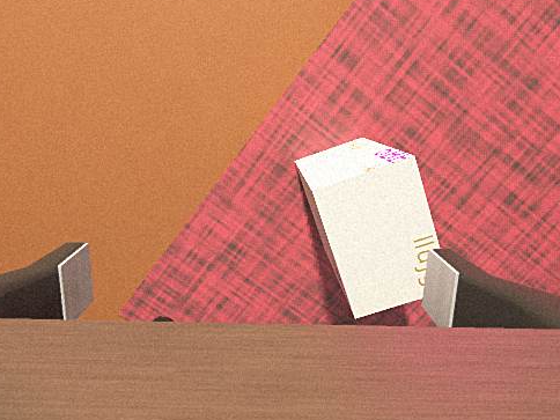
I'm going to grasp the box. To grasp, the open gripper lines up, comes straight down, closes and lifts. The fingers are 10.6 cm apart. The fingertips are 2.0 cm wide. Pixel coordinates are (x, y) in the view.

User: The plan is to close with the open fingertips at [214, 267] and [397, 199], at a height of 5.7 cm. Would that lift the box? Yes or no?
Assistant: No
